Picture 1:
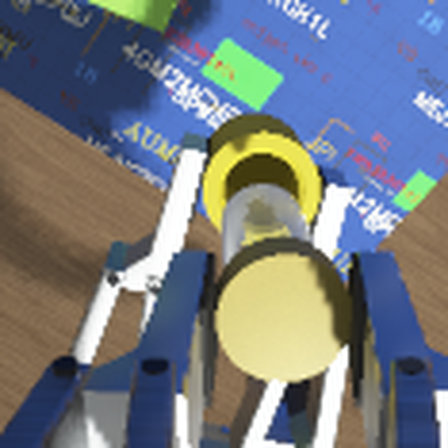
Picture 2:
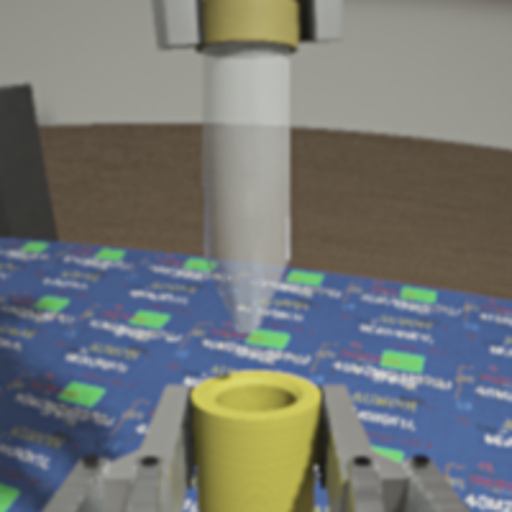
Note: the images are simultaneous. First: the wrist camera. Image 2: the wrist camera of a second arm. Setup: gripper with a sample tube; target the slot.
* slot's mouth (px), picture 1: (261, 191)
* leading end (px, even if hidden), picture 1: (257, 205)
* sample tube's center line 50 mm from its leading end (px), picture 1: (269, 255)
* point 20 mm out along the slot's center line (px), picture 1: (266, 206)
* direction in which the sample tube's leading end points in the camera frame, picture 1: [-0.09, -0.25, 0.96]
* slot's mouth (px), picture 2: (256, 392)
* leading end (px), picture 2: (247, 330)
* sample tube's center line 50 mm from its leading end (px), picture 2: (246, 158)
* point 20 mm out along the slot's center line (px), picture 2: (256, 330)
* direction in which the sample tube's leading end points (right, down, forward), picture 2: [0.00, 0.95, 0.32]
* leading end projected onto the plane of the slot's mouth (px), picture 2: (247, 393)
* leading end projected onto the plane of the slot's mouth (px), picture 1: (253, 190)

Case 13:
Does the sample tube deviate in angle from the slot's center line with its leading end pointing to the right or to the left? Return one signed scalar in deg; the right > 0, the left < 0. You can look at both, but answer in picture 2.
0.0

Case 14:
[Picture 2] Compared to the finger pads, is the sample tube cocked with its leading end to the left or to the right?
left

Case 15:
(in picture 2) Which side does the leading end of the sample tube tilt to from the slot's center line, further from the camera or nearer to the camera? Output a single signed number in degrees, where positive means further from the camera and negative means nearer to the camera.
0.0

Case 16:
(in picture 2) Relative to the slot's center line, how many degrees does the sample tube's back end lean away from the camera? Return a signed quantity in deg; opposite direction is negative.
0.0

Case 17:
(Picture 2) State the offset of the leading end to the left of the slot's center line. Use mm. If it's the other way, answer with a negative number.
3
